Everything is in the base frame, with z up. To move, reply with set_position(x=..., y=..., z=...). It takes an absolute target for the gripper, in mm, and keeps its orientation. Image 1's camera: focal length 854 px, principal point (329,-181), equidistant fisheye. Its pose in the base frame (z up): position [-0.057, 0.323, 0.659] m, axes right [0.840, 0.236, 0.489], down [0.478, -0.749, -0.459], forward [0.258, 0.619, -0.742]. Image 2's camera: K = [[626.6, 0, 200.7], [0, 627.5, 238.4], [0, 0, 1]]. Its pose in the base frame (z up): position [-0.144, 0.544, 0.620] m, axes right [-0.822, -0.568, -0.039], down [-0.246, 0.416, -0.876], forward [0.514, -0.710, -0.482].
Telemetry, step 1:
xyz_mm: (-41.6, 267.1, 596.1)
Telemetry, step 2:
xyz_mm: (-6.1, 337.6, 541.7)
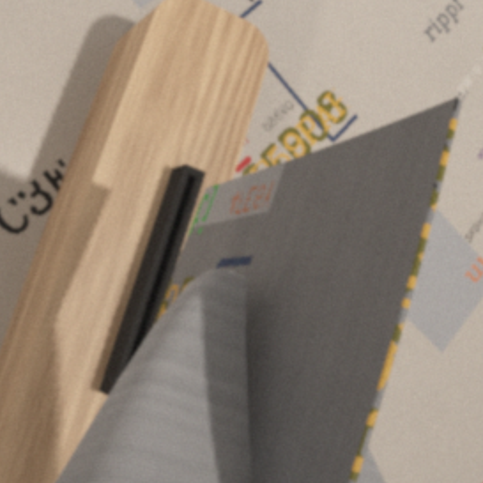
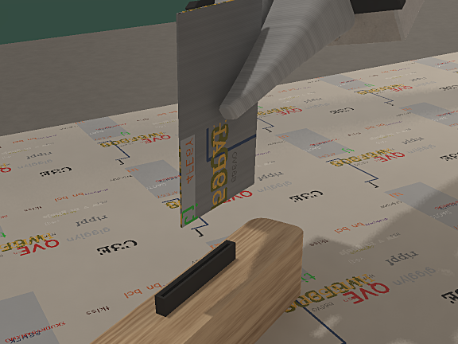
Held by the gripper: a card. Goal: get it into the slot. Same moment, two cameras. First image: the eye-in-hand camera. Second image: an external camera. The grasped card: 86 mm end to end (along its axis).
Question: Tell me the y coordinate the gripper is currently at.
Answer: 337.6
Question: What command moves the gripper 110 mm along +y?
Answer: set_position(x=-6.1, y=447.6, z=541.7)
